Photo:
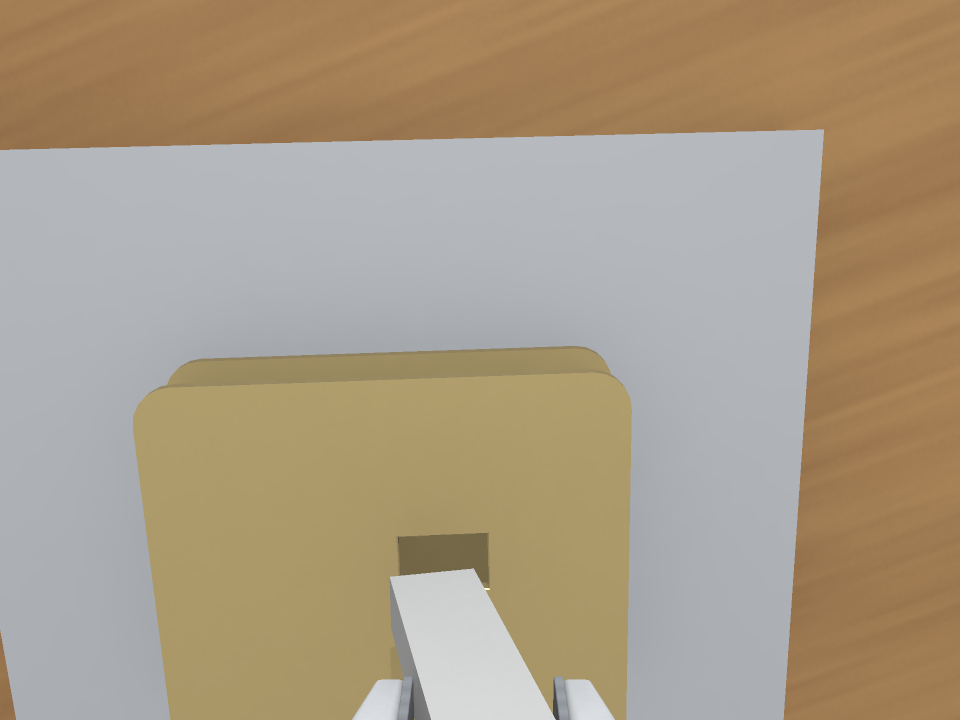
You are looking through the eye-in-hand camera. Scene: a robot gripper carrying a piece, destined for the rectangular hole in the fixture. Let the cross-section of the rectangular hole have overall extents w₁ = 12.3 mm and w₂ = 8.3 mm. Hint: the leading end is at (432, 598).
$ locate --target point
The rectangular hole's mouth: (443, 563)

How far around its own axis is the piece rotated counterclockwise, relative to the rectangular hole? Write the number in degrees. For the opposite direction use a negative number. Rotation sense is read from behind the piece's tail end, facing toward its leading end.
-1.4
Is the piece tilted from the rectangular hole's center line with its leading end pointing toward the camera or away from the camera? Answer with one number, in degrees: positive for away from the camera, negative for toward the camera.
5.1
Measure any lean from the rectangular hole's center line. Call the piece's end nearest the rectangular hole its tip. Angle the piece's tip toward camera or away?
toward
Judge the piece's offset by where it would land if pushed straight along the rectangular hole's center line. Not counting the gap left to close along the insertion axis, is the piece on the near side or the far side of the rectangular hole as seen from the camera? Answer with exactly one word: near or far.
far
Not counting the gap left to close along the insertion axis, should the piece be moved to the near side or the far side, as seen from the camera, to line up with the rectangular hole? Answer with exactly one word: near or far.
near
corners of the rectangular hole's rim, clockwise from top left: (397, 537), (487, 533), (488, 588), (400, 592)
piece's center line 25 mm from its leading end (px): (472, 699)
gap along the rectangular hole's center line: 0.8 cm
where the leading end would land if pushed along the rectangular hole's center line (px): (433, 570)
